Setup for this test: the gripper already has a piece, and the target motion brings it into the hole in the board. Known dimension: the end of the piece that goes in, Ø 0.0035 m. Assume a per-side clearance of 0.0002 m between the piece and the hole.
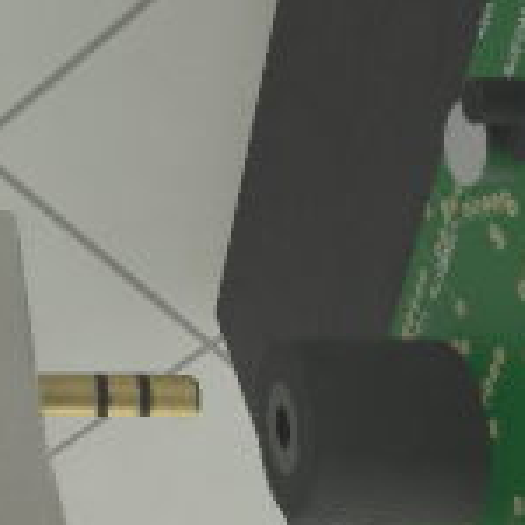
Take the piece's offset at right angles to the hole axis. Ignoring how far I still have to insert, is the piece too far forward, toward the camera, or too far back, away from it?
It's too far forward.

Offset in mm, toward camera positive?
10 mm

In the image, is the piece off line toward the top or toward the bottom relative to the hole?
Toward the top

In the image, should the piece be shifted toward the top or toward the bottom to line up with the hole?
Toward the bottom
